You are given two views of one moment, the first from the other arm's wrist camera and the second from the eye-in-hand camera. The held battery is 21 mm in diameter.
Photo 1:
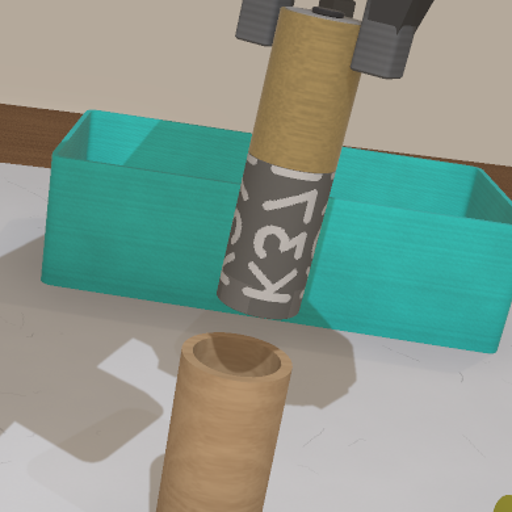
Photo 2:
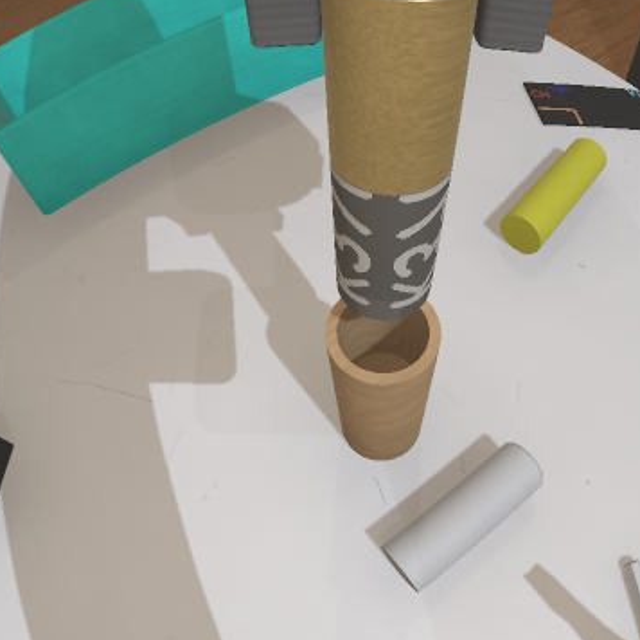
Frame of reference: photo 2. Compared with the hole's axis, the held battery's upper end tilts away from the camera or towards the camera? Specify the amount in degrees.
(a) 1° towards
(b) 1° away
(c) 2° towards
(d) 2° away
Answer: d

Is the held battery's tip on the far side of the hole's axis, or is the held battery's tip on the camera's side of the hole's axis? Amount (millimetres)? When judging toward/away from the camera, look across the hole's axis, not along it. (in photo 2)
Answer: Far side, 5 mm

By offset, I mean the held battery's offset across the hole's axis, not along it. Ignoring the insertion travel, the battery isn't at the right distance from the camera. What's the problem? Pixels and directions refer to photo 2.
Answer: It's too far from the camera.

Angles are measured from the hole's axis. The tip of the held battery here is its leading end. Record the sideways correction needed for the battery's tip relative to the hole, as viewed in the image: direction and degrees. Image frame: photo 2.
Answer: Right, 2°
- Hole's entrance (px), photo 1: (236, 356)
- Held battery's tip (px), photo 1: (257, 302)
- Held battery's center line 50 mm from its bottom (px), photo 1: (305, 104)
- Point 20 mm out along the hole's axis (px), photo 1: (250, 282)
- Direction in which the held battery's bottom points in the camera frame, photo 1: [-0.18, 0.91, 0.38]
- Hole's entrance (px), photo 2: (383, 330)
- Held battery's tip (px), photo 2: (383, 281)
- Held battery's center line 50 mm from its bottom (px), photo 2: (394, 89)
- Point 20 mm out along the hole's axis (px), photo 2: (383, 283)
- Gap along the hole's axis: 14 mm
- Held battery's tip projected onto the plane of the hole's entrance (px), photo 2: (383, 313)
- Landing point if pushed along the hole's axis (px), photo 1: (248, 351)

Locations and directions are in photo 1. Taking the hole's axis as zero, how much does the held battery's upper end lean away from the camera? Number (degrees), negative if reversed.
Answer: 1

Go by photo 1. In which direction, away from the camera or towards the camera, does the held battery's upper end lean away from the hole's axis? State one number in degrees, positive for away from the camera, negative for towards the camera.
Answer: 1
